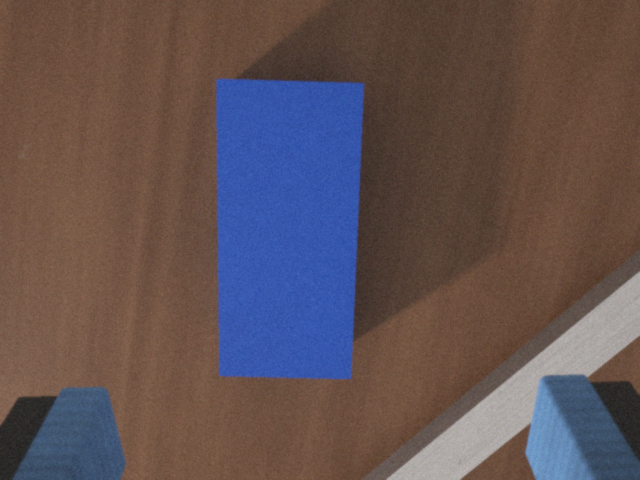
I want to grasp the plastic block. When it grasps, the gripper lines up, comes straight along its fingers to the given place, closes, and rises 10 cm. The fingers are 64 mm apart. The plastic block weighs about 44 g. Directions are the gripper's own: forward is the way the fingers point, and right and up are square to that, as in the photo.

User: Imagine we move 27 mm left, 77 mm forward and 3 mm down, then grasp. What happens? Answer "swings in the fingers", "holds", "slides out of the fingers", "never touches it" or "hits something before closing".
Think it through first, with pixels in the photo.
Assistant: Open fingertips: (102, 225) and (337, 219)
Their height above the table: -2 mm
Way in: a finger hits the plastic block at (346, 294).
Answer: hits something before closing
